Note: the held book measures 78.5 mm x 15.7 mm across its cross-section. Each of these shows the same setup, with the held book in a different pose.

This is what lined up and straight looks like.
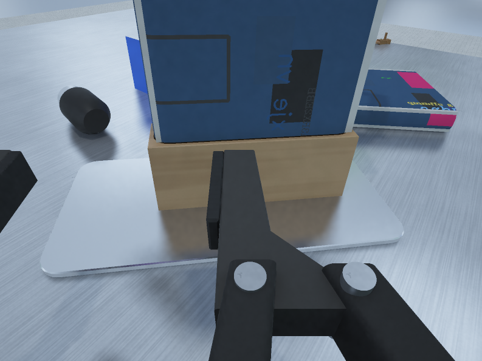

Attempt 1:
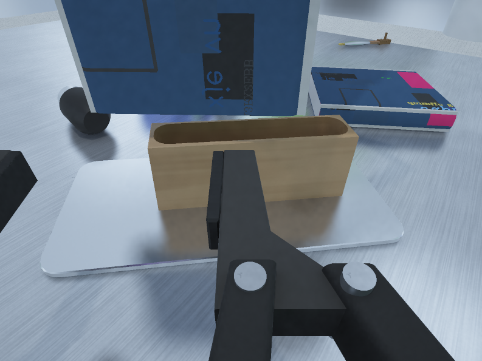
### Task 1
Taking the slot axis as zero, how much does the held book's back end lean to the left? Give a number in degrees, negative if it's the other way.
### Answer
2
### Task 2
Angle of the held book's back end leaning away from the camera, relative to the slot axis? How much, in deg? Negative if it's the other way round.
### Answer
-1
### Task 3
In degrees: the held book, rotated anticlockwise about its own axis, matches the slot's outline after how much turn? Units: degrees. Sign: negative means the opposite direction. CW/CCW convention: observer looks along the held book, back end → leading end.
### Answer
11
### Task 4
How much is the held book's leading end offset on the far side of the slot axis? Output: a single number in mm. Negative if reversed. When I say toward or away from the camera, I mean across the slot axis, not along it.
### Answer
-2.6
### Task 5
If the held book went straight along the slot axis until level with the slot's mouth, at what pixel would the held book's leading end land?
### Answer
[199, 132]
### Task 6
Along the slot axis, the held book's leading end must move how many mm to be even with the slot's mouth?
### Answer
11.2 mm
